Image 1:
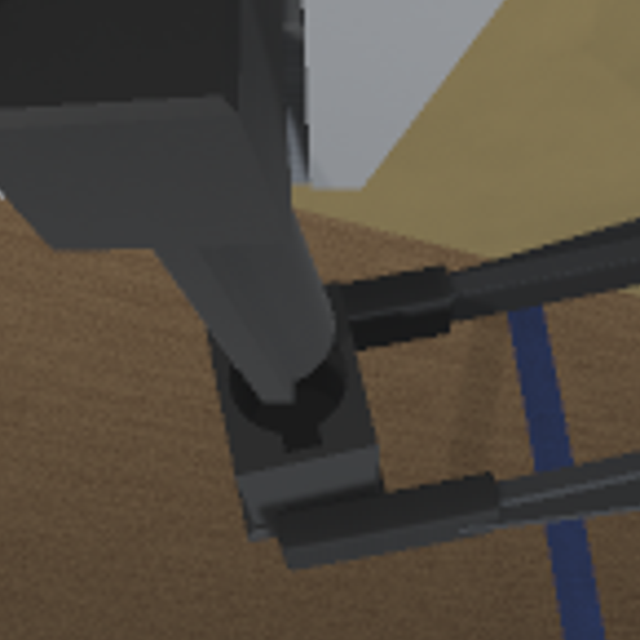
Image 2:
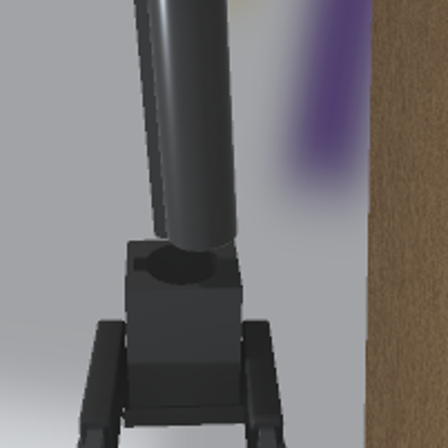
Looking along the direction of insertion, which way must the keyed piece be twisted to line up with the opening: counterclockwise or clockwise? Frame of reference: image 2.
counterclockwise

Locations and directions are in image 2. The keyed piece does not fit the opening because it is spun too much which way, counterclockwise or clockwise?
clockwise

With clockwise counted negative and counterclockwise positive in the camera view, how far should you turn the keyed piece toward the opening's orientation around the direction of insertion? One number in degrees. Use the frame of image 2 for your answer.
+12°

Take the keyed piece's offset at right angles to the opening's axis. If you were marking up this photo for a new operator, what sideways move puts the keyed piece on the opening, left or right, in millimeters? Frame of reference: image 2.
Left, 4 mm

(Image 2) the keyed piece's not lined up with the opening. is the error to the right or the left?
to the right

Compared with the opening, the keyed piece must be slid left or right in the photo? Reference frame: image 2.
Left

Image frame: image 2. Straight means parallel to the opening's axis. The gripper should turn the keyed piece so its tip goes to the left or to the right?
So the tip goes to the left.

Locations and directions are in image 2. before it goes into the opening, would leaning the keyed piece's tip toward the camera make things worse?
yes

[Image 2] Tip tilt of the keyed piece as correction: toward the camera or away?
As correction, the tip should be tilted 5° away from the camera.

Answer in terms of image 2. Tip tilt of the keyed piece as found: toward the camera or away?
As found, the tip is tilted 5° toward the camera.
